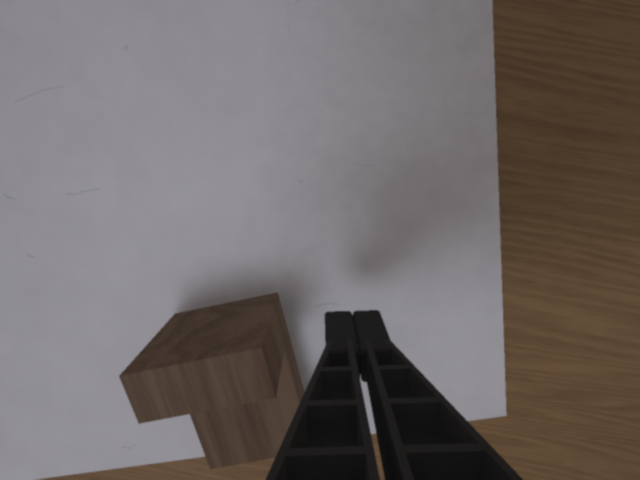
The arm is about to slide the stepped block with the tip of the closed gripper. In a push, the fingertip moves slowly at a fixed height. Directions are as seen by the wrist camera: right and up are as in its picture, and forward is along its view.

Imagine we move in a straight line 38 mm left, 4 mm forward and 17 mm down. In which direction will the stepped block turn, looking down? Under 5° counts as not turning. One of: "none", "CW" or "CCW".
CCW
